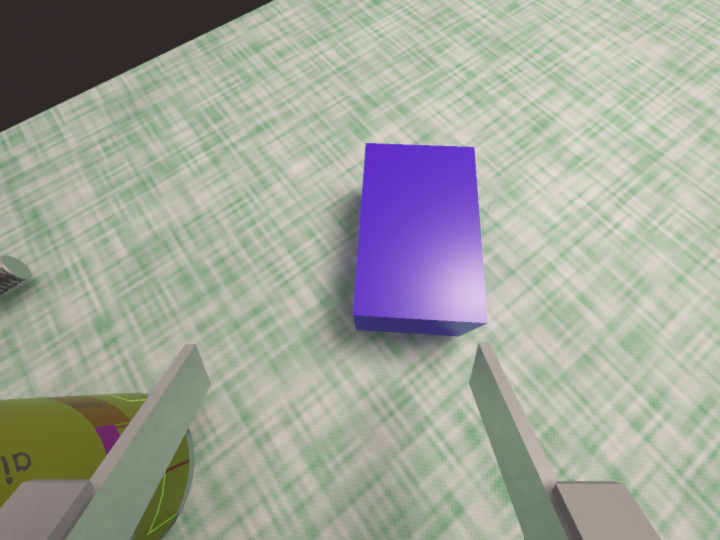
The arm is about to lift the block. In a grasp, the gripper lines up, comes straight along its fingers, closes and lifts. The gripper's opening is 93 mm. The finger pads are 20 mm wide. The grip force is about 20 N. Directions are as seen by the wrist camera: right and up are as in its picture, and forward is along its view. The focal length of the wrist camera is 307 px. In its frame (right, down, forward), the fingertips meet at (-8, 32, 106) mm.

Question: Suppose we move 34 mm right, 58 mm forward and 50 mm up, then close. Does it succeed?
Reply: Yes

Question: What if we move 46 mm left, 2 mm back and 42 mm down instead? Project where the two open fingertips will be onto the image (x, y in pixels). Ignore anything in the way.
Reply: (67, 485) and (338, 486)
